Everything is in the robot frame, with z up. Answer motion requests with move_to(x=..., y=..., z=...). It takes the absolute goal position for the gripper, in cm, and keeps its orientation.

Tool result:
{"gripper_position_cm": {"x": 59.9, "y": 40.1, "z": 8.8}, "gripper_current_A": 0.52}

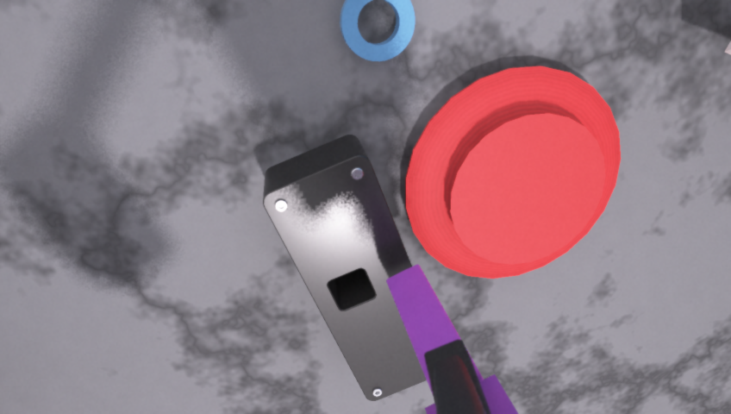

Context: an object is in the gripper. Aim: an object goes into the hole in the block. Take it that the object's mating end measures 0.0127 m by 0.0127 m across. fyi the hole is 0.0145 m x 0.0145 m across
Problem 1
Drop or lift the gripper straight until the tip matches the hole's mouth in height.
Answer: move_to(x=59.9, y=40.1, z=7.8)
